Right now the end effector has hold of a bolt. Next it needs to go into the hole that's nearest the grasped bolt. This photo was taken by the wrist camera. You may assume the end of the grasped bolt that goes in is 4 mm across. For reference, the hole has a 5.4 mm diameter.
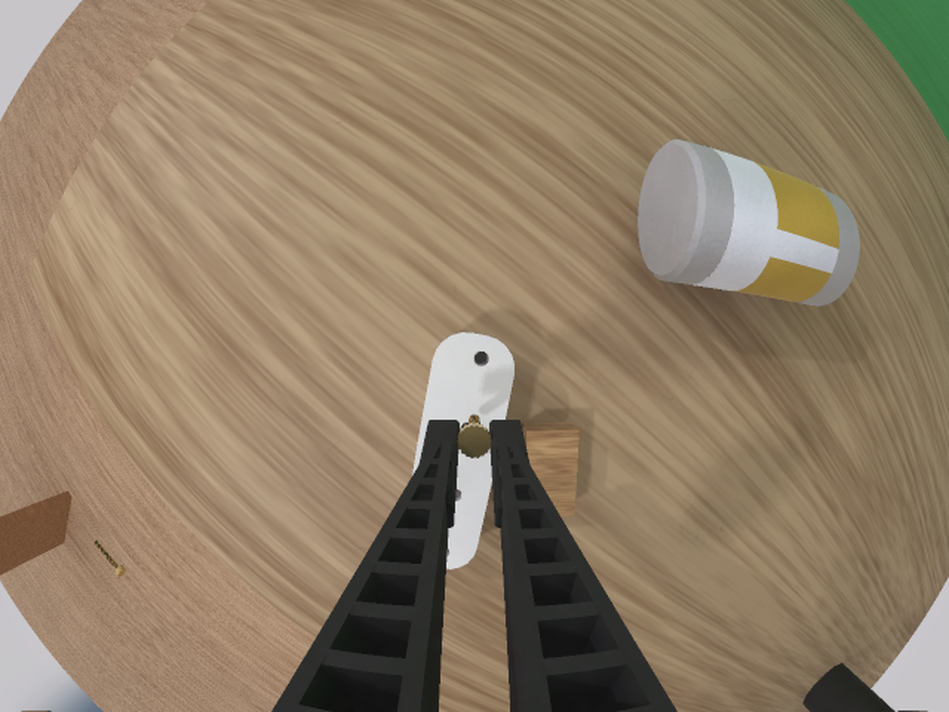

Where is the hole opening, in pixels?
(467, 429)

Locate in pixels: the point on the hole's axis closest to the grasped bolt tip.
(467, 433)

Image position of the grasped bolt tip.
(474, 419)

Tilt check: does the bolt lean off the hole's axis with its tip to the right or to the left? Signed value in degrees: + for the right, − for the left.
0

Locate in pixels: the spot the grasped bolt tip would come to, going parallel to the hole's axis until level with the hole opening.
(474, 416)

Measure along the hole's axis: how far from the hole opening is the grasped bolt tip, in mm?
Can't tell exactly when looking along the axis: probably 2 to 18 mm. A look from the side would help.

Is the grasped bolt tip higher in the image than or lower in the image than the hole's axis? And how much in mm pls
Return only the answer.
higher, 5.0 mm

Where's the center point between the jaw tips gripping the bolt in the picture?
(474, 429)

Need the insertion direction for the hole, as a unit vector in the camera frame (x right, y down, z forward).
[0.00, -0.03, 1.00]

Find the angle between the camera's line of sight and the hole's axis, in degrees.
13°

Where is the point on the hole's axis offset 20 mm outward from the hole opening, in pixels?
(466, 443)

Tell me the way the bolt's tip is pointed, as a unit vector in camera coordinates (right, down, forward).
[0.00, -0.04, 1.00]

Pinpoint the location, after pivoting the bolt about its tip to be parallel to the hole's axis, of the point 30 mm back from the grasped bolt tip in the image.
(474, 439)

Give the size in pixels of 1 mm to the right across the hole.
2.7
